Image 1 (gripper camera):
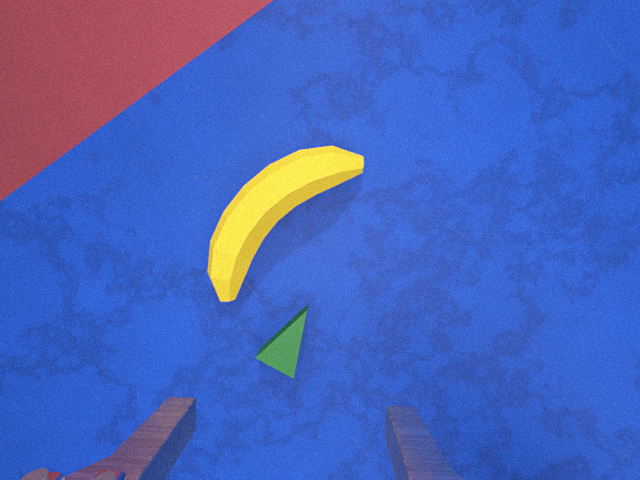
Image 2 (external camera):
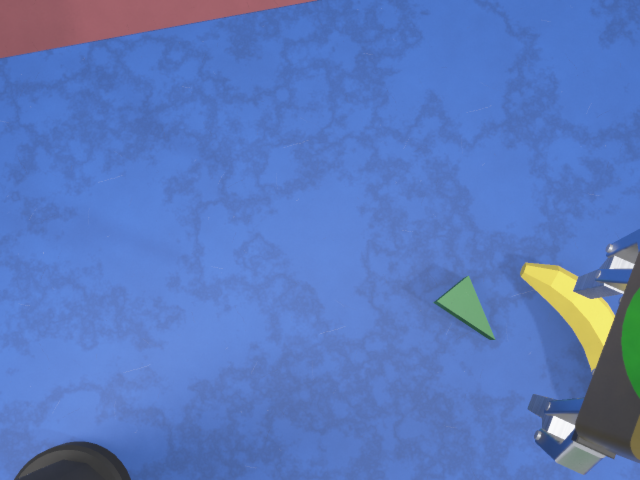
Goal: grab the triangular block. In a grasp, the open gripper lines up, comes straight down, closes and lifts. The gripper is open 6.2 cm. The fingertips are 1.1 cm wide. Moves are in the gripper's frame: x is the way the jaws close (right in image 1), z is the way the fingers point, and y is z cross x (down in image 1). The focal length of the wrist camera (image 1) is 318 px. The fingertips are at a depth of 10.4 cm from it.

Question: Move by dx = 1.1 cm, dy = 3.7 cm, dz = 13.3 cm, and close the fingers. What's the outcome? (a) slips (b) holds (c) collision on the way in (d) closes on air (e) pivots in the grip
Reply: c
